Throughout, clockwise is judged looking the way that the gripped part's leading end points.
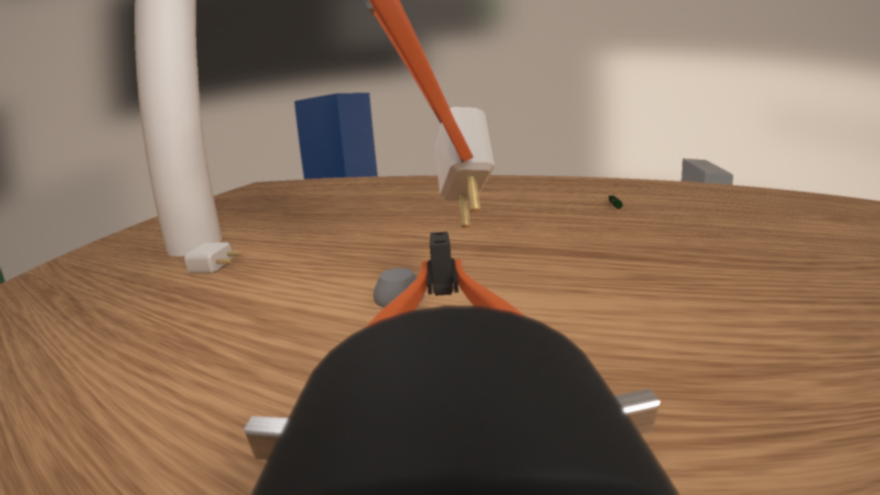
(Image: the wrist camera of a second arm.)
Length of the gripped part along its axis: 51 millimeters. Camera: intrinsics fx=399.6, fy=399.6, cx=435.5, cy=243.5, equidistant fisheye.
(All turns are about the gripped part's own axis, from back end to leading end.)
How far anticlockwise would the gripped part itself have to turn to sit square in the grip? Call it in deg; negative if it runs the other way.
-14
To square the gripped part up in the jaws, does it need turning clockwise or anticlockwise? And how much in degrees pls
14° clockwise
